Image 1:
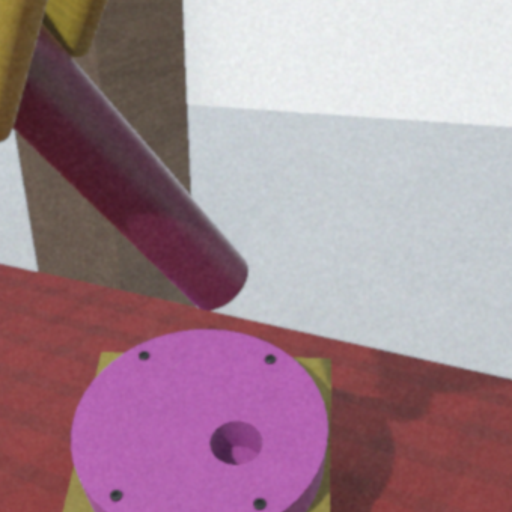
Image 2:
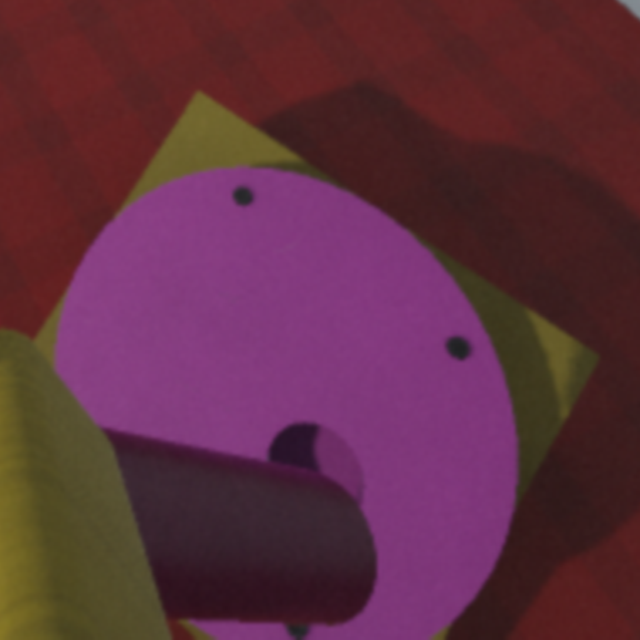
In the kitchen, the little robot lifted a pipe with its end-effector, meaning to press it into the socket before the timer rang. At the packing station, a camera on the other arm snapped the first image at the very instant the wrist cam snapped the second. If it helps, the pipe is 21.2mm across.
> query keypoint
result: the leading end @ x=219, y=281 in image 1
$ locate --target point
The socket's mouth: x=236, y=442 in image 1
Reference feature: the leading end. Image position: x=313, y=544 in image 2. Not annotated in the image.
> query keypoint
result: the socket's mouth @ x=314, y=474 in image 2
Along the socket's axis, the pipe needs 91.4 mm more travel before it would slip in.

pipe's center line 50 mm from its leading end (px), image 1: x=122, y=178
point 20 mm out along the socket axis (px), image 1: x=234, y=414
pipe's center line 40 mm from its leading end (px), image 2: x=177, y=527
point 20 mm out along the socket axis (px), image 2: x=315, y=487
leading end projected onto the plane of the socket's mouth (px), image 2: x=307, y=469
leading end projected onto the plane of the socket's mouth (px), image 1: x=232, y=442

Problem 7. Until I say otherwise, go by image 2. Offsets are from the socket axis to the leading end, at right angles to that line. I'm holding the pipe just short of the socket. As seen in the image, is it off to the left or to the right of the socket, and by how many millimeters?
To the left, 1 mm

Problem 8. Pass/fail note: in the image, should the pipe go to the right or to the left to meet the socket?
To the right

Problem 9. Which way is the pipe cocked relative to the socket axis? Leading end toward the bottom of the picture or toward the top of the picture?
down

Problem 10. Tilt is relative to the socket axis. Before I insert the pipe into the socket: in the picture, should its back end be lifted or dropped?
Dropped

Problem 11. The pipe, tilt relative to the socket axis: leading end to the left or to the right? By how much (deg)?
right, 27°

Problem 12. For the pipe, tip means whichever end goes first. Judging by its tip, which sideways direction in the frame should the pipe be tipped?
Left
